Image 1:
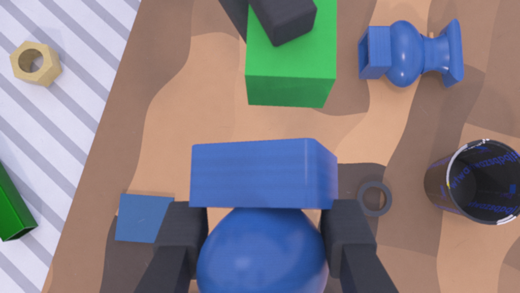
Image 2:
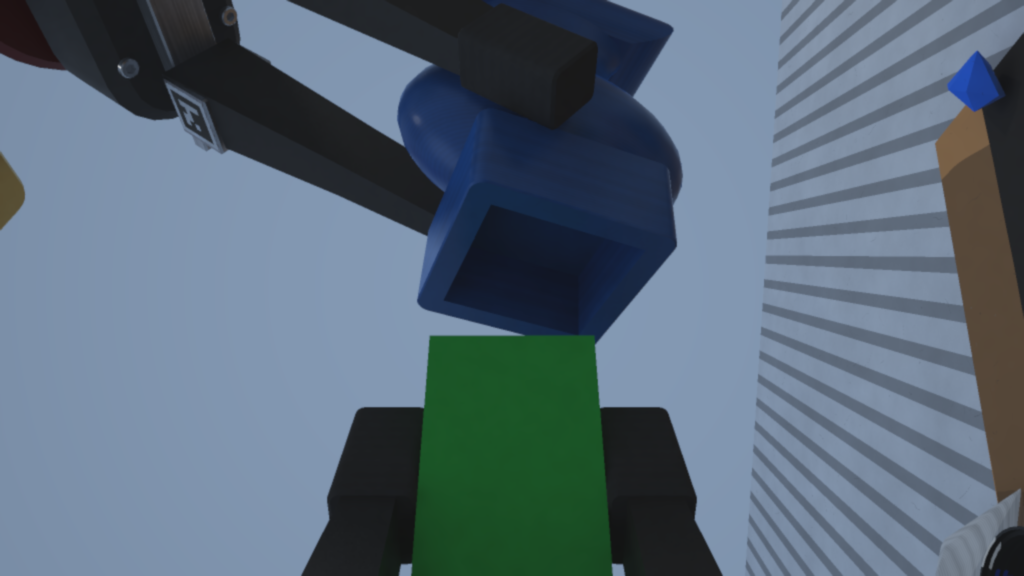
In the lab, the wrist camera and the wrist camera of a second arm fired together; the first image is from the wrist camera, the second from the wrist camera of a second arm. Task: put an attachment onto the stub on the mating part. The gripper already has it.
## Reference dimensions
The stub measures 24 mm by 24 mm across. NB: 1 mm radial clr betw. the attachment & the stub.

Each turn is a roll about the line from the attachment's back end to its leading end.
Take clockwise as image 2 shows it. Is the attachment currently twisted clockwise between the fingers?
yes
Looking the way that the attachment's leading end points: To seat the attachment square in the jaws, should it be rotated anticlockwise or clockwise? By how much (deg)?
clockwise, 20°
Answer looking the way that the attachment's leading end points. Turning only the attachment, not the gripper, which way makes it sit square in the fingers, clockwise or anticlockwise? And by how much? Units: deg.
clockwise, 20°
